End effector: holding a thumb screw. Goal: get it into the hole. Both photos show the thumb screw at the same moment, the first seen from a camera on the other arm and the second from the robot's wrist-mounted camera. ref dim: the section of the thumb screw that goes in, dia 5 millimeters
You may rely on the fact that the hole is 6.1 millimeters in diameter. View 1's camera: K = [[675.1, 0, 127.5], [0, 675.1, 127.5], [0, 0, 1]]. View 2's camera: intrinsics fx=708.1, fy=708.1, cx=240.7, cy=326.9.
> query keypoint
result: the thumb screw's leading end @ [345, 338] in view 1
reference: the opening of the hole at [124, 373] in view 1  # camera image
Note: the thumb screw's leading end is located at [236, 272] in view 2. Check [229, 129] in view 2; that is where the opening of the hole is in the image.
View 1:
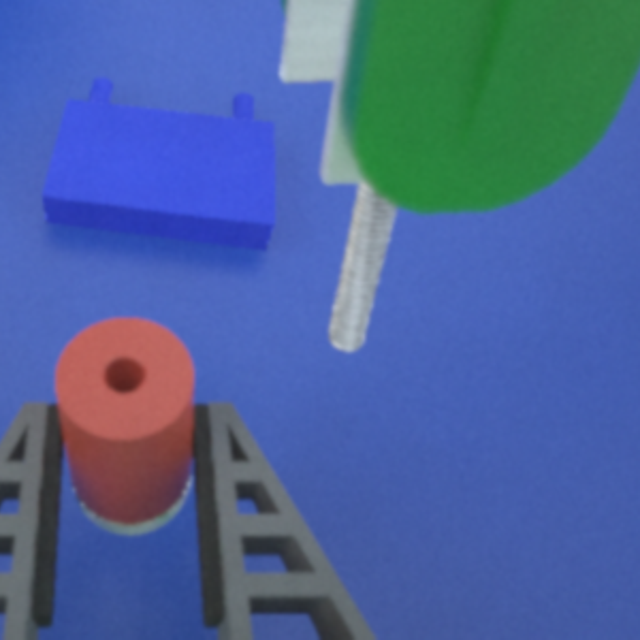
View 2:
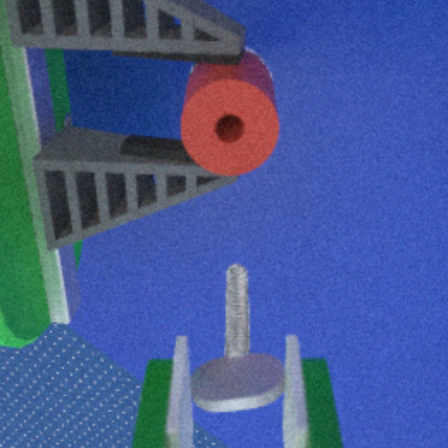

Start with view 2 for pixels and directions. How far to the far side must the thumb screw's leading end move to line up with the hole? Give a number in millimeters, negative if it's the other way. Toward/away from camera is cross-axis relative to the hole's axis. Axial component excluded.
-32.3
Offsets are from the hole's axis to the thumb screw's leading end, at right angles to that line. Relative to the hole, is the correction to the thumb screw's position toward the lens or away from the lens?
Toward the lens
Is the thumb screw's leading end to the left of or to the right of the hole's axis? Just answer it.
Right
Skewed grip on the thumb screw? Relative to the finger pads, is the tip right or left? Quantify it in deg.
0°
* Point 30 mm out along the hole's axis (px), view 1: [114, 224]
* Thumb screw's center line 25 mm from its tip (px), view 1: [374, 209]
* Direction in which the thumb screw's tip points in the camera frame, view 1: [0.04, 0.82, 0.57]
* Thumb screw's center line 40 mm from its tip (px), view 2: [237, 386]
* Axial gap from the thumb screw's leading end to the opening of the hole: 4.3 mm
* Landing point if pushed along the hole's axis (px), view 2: [236, 263]
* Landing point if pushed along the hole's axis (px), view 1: [340, 356]
